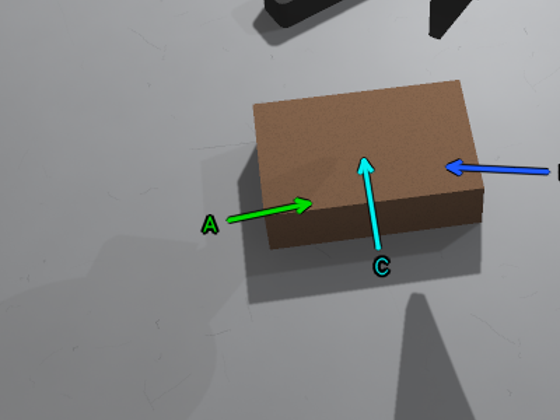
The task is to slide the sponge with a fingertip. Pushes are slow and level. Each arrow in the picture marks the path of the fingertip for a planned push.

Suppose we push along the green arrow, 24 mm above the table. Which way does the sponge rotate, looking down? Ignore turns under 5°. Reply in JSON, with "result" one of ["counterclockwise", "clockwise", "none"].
{"result": "counterclockwise"}
